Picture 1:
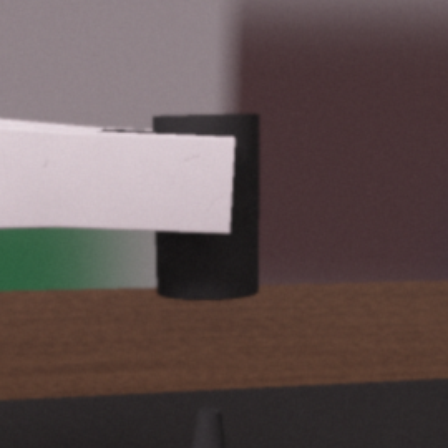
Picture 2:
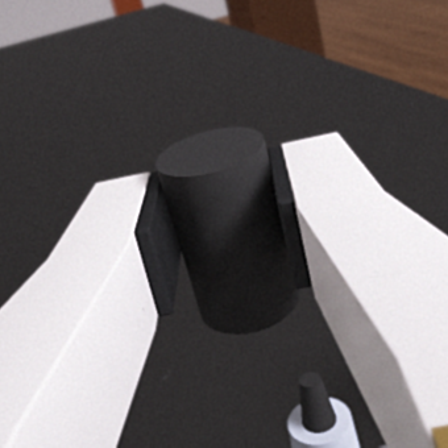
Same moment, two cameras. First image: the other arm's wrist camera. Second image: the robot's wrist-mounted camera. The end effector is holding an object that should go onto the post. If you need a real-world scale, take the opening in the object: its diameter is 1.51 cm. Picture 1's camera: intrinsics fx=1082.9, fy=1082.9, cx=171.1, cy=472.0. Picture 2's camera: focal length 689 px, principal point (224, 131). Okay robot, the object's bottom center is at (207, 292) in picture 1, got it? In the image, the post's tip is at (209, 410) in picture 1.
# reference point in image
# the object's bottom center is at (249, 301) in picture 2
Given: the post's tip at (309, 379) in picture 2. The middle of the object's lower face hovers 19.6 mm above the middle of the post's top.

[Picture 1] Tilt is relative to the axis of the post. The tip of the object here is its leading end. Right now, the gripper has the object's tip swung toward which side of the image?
Right

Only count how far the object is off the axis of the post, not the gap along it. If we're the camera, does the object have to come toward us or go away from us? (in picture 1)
toward us

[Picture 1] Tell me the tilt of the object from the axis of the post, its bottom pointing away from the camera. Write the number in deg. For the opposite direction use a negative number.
0

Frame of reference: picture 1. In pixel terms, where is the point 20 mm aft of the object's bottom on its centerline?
(206, 176)

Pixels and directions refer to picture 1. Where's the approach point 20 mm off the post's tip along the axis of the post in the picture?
(213, 297)

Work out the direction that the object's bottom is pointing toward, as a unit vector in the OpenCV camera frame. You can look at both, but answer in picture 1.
[0.02, 0.95, 0.30]

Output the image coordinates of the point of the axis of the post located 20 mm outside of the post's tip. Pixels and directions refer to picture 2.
(289, 288)

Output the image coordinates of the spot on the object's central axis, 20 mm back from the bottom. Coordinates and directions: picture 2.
(223, 204)

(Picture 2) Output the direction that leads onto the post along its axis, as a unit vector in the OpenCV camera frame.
[0.22, 0.92, 0.32]

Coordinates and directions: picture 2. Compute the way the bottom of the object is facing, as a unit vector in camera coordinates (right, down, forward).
[0.23, 0.91, 0.35]

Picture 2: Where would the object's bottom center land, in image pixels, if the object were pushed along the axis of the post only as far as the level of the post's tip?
(272, 390)

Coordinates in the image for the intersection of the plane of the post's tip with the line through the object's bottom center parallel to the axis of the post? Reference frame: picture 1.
(204, 399)

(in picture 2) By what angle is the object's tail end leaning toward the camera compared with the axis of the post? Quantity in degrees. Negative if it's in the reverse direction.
2

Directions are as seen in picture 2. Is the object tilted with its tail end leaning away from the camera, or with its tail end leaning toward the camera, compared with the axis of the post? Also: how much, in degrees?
Toward, 2 degrees
